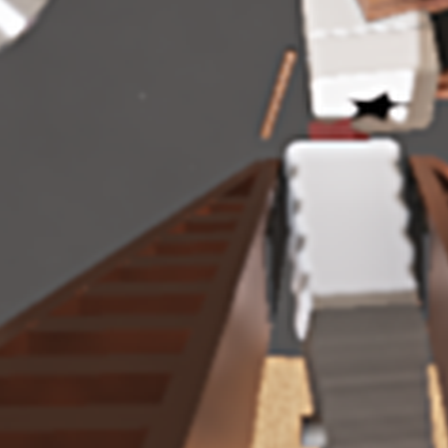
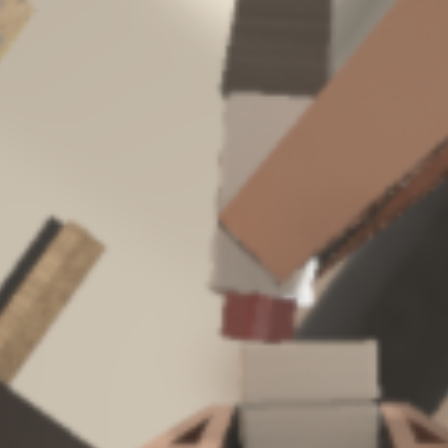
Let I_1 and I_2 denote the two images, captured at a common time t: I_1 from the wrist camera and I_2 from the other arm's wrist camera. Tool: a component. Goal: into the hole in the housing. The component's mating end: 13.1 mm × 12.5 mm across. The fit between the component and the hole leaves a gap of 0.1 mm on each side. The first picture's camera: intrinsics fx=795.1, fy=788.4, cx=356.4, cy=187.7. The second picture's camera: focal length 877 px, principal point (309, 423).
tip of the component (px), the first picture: (334, 133)
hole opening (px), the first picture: (375, 106)
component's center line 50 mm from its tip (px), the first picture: (366, 375)
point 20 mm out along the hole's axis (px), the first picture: (389, 201)
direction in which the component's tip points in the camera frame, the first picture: [-0.12, -0.85, 0.51]
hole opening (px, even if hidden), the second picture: (303, 344)
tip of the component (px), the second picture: (257, 342)
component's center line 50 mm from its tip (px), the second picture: (283, 61)
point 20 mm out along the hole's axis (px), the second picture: (300, 227)
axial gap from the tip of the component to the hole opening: 0.9 mm
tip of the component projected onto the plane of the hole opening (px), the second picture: (257, 346)
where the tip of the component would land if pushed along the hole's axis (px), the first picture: (334, 129)

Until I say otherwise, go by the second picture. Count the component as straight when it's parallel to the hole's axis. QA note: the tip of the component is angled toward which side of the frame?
Left

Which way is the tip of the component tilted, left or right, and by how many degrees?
Left, 7 degrees

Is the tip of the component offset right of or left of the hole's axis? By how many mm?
left, 8.1 mm

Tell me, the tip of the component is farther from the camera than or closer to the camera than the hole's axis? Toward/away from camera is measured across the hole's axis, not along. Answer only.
farther

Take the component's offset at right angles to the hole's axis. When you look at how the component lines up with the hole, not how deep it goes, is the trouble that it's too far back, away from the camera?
Yes

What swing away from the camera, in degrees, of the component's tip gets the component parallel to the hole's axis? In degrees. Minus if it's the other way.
0

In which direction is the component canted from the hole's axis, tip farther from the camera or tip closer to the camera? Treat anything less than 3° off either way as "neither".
neither
